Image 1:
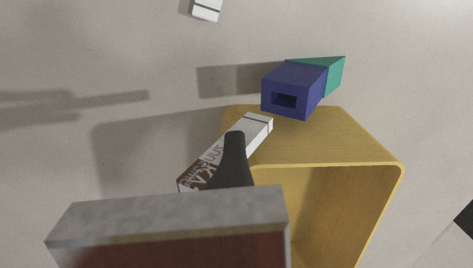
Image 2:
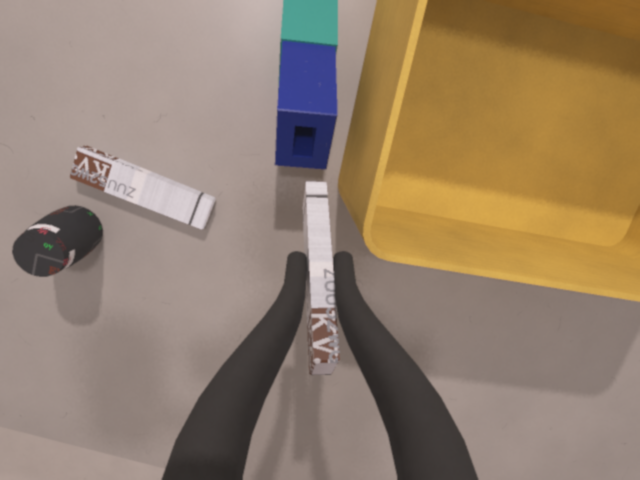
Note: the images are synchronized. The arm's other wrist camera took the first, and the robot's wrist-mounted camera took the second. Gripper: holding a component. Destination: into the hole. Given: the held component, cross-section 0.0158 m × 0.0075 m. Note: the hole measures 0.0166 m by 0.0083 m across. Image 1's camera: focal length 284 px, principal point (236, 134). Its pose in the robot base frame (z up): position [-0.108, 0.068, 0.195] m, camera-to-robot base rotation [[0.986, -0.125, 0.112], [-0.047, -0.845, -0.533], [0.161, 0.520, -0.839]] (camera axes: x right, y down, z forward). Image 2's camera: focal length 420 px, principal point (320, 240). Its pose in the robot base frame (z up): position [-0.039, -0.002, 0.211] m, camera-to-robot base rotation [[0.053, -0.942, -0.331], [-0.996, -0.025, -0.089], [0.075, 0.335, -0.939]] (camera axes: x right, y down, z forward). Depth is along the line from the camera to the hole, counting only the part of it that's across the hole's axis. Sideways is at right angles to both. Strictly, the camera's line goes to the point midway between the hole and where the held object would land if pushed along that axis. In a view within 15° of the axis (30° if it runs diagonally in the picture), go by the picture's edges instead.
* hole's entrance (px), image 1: (283, 100)
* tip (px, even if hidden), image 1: (260, 119)
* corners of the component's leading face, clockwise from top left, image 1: (249, 112), (272, 117), (272, 127), (249, 121)
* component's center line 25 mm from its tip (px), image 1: (239, 142)
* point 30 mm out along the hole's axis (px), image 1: (262, 121)
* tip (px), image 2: (314, 193)
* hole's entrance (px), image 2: (303, 142)
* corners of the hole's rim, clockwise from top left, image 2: (294, 125), (316, 127), (312, 157), (292, 156)
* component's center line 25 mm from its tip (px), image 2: (317, 251)
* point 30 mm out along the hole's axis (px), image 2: (302, 203)
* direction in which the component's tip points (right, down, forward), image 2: [-0.05, -0.86, 0.51]
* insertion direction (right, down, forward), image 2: [0.00, -0.85, 0.53]
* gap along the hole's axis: 21.1 mm
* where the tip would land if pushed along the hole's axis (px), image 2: (314, 152)
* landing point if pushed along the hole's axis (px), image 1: (275, 105)
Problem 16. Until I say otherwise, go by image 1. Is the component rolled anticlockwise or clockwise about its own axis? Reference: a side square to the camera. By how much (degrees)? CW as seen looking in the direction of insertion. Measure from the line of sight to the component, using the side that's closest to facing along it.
35.9° anticlockwise
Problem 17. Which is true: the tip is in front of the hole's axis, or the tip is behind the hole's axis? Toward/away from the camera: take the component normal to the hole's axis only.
behind
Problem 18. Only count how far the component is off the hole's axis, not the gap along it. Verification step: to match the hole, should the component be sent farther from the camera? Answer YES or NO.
NO
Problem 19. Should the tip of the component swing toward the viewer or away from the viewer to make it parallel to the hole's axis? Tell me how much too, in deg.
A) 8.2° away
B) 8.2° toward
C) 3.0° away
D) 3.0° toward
C
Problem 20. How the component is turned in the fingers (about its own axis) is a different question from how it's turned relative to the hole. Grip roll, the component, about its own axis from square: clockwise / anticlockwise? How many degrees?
6.2° clockwise
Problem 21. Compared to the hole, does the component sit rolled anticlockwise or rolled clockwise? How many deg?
0.8° anticlockwise
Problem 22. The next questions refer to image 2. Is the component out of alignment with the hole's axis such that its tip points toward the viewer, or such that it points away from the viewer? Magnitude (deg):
1.1° toward
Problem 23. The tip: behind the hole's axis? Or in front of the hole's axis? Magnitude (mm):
5.4 mm behind
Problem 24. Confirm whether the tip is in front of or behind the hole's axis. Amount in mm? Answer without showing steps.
5.4 mm behind
